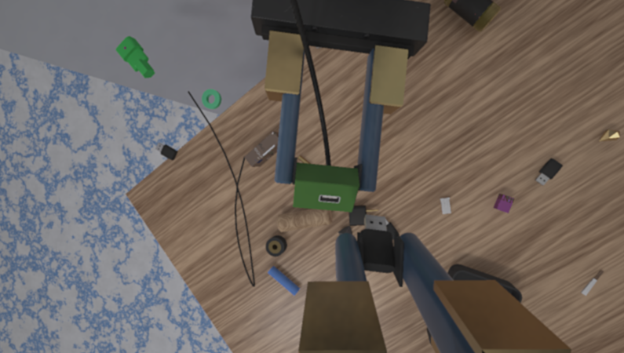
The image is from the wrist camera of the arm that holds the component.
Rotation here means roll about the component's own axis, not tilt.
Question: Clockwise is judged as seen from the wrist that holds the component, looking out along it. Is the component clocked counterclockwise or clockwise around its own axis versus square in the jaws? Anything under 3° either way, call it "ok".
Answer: clockwise

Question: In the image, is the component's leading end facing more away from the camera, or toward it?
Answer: away

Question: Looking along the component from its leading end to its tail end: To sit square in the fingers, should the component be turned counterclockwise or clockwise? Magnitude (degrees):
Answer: clockwise, 7.6°

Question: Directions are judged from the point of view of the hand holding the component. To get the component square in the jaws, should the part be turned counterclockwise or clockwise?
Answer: counterclockwise

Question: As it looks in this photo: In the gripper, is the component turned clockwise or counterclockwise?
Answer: clockwise
